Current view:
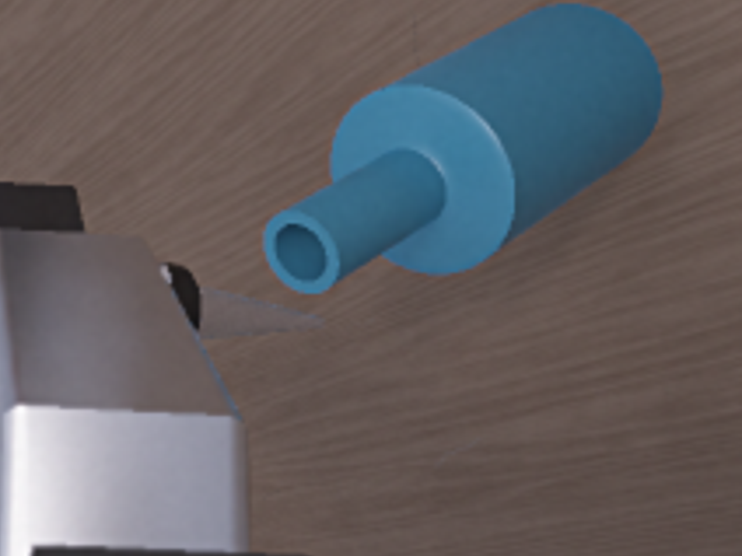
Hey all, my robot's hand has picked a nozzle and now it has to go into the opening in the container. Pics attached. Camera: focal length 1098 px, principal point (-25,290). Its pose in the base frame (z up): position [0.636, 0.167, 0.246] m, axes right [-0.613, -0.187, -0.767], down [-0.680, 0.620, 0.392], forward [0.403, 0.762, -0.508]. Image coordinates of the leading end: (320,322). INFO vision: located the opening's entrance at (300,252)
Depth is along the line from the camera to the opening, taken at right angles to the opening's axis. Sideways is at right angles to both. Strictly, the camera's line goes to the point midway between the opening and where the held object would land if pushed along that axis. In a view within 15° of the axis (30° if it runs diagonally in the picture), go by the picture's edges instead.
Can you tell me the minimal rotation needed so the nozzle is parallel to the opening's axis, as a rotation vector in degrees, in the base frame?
[-15, -23, 0]
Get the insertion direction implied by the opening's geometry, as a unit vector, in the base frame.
[0.00, 0.00, -1.00]
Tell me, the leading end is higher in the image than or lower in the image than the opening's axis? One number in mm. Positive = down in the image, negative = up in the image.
12.3
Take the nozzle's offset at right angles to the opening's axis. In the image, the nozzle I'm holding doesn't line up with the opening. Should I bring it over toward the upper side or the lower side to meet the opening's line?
upper
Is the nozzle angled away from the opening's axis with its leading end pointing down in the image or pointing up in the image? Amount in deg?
Down, 26°
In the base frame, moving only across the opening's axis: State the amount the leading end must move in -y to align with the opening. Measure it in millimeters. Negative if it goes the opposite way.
5.1
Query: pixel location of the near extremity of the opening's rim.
(319,239)
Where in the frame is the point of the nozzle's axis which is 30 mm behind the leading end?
(190,312)
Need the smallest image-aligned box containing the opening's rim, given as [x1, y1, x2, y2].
[274, 223, 326, 281]
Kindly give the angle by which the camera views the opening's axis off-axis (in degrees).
44°
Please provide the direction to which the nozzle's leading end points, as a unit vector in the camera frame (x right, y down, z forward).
[0.87, 0.07, 0.49]
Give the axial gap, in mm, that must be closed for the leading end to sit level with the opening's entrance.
4.3 mm
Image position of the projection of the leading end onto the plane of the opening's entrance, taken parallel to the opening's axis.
(334,312)
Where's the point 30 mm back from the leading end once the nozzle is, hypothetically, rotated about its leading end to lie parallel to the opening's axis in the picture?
(208,396)
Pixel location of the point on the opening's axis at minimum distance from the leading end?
(285,261)
